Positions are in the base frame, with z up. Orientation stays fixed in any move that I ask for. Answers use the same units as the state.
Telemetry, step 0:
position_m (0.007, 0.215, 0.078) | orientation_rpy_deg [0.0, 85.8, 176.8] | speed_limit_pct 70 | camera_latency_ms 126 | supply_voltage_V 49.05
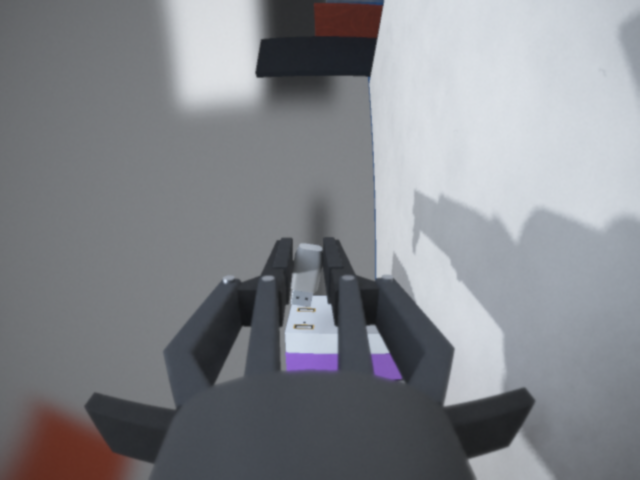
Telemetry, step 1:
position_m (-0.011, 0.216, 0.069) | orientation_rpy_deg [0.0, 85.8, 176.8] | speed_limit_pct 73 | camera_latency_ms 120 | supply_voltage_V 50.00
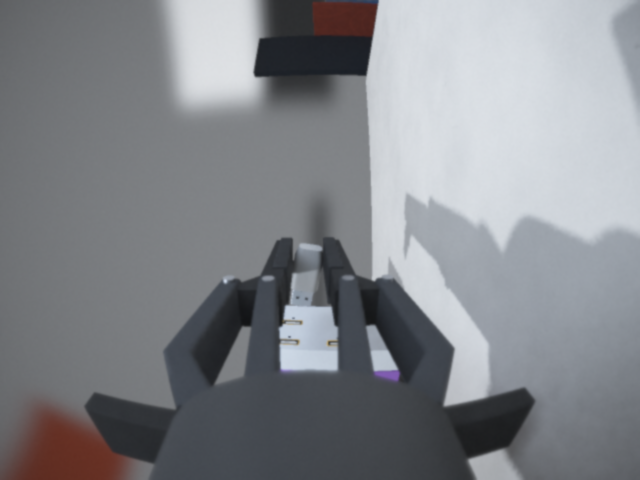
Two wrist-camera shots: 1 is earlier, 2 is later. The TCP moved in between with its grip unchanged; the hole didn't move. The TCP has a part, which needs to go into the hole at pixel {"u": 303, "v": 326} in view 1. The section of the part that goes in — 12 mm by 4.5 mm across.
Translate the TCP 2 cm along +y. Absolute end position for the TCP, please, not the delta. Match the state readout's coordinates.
(-0.011, 0.236, 0.069)
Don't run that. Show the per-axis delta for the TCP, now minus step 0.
(-0.018, 0.001, -0.009)
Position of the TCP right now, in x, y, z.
(-0.011, 0.216, 0.069)
